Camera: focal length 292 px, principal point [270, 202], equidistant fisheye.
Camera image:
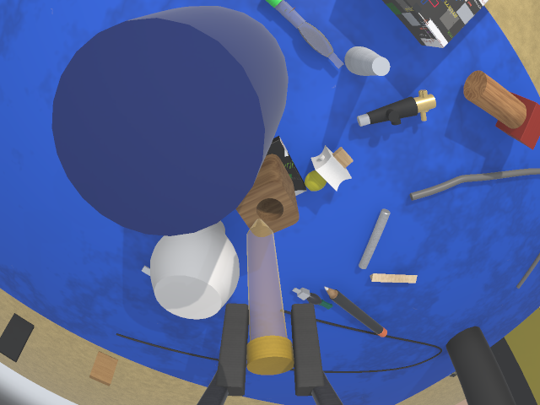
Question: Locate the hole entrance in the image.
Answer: [269, 209]

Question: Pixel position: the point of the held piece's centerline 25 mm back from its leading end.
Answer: [261, 249]

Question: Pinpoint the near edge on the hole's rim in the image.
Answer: [270, 198]

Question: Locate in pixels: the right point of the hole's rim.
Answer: [283, 209]

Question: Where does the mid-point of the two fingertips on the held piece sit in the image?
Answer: [269, 310]

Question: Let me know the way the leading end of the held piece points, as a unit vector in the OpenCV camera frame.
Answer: [-0.08, -0.56, 0.82]

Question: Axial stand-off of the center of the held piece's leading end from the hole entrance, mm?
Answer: 2 mm

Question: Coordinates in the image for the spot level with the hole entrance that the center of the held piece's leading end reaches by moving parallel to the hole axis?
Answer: [259, 219]

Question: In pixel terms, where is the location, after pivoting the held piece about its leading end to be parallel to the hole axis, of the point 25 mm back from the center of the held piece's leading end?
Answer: [258, 247]

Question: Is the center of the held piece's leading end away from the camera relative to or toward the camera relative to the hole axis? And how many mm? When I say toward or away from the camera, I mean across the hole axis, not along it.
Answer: 7 mm away

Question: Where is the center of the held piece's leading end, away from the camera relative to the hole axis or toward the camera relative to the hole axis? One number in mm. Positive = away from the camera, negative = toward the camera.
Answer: 7

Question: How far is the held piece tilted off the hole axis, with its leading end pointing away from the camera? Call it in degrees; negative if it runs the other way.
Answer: -3

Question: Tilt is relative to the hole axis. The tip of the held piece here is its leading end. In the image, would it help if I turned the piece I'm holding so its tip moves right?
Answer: Yes
